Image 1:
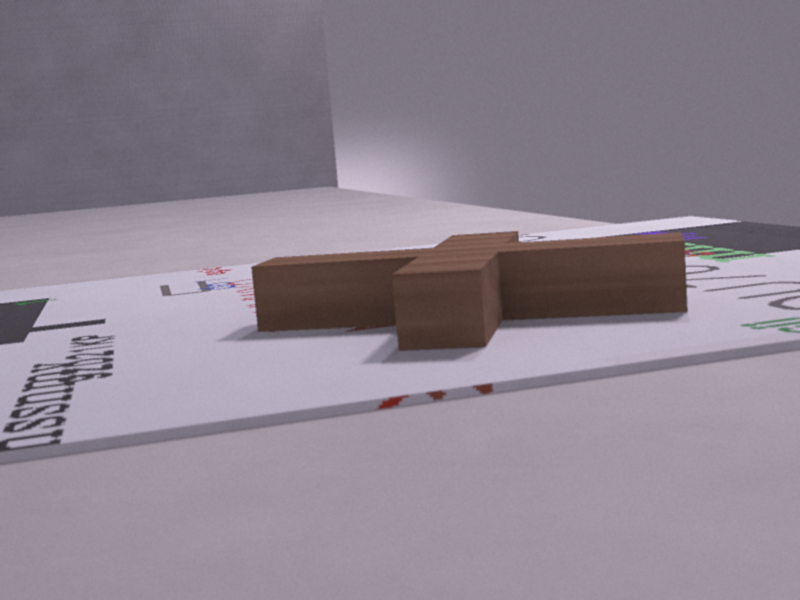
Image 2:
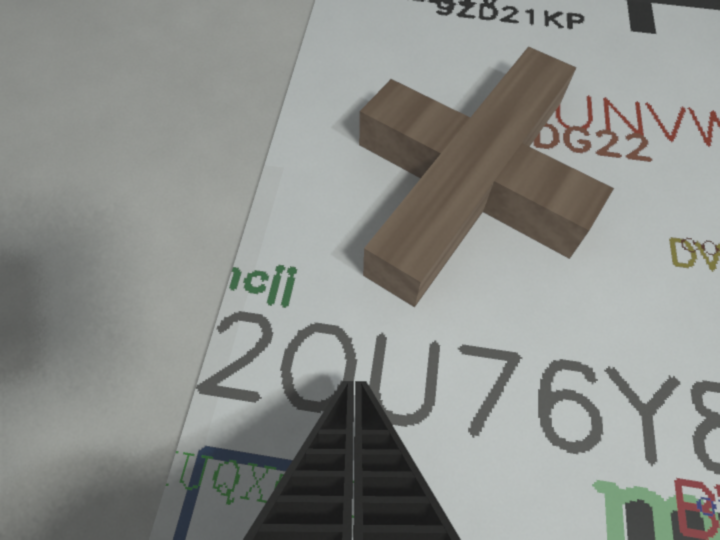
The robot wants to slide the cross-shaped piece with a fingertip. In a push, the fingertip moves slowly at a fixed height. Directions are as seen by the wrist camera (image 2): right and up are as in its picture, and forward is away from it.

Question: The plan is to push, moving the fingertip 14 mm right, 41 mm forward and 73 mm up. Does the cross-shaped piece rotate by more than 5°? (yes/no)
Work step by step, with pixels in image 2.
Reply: The push goes from (354, 403) to (392, 178).
In image 2, it goes mostly up.
The center of mass is at (476, 165). Projected to the push's height, it's at (478, 158).
The push's line passes left of the center of mass.
Pushing up, left of the center of mass, turns it clockwise.
Answer: yes

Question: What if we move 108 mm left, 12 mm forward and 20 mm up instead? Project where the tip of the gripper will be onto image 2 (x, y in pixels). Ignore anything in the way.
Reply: (14, 332)

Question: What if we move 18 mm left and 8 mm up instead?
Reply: (293, 376)
